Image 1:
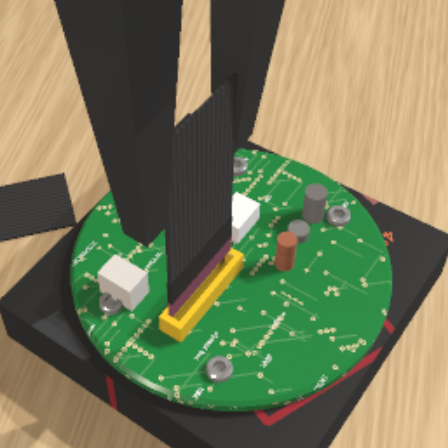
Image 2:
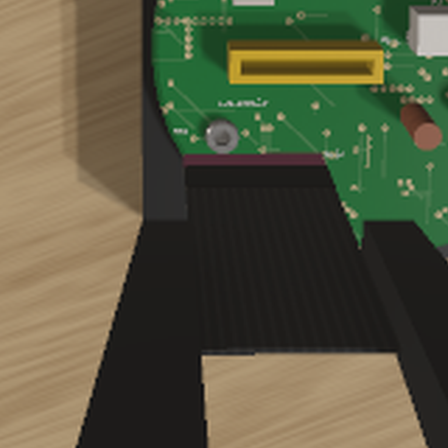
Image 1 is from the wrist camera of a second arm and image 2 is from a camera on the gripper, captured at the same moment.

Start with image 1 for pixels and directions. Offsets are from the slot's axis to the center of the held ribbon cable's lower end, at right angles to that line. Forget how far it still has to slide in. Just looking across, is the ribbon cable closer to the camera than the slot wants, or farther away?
closer

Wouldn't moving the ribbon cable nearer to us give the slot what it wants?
No
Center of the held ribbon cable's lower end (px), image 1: (200, 281)
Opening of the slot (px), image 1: (202, 284)
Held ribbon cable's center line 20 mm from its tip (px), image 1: (200, 212)
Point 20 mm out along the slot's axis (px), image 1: (202, 225)
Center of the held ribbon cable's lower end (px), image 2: (252, 156)
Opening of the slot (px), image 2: (306, 67)
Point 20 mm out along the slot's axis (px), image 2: (329, 116)
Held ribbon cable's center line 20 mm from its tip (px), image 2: (269, 227)
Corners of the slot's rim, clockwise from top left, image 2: (241, 60), (372, 60), (372, 74), (241, 74)
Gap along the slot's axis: 18.2 mm
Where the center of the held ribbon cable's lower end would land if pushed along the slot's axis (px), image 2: (241, 108)
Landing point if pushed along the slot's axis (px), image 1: (200, 332)

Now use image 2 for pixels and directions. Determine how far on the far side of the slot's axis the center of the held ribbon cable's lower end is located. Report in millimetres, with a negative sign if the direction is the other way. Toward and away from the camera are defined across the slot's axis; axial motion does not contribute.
3.0

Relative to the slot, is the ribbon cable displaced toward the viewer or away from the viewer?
Away from the viewer
